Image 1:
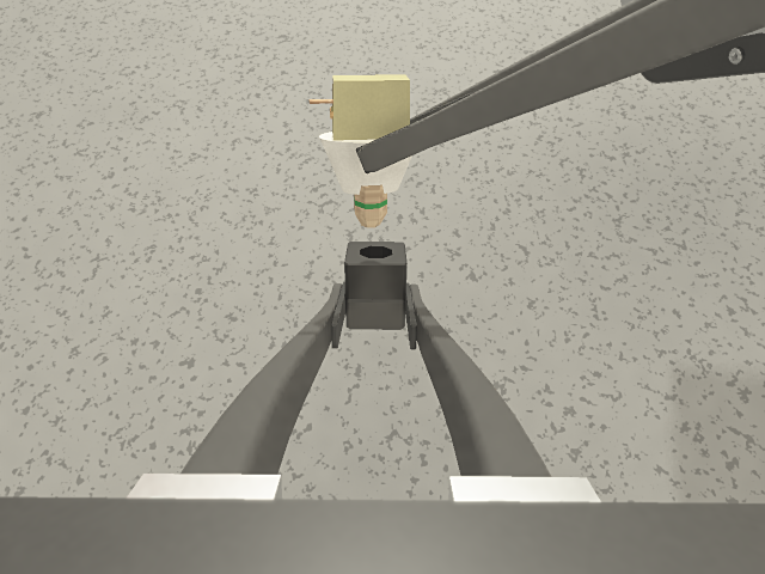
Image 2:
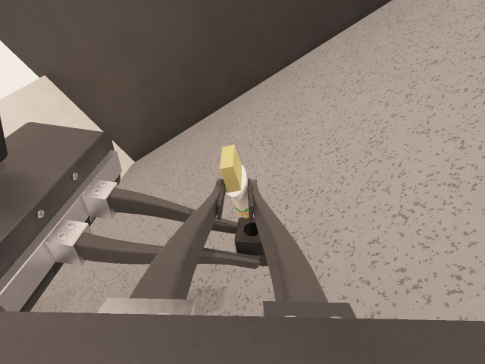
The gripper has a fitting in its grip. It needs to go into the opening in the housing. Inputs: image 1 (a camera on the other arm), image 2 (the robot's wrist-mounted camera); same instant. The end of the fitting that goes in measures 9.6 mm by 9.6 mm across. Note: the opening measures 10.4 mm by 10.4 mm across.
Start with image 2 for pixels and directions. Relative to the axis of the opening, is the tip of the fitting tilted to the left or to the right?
right

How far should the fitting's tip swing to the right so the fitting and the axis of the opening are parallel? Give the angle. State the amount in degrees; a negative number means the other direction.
-8.8

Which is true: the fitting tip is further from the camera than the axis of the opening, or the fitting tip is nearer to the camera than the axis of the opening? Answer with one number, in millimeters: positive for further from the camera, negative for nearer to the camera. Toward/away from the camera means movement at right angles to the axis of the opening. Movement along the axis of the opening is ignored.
2.2

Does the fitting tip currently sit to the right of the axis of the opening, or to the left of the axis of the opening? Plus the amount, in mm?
2.0 mm left

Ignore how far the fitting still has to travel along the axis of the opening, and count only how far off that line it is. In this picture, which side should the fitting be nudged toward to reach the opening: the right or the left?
It should be nudged toward the right.

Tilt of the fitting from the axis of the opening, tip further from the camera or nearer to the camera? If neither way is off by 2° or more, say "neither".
neither
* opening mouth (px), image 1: [376, 252]
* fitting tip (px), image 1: [370, 223]
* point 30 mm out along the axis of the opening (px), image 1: [376, 156]
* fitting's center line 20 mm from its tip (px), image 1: [370, 159]
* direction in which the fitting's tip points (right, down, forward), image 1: [-0.02, 0.81, 0.58]
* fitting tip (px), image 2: [247, 214]
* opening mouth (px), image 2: [252, 229]
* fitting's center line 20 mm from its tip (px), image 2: [238, 188]
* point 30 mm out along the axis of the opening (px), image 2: [248, 191]
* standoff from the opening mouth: 10.5 mm
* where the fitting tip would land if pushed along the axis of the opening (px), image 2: [248, 226]
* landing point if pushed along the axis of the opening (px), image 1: [370, 254]

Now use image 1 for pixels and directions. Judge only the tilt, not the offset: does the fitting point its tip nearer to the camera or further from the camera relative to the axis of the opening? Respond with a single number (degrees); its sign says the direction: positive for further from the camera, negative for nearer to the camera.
8.9

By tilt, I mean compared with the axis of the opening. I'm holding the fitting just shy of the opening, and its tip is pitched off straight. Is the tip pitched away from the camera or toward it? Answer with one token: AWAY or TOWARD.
AWAY
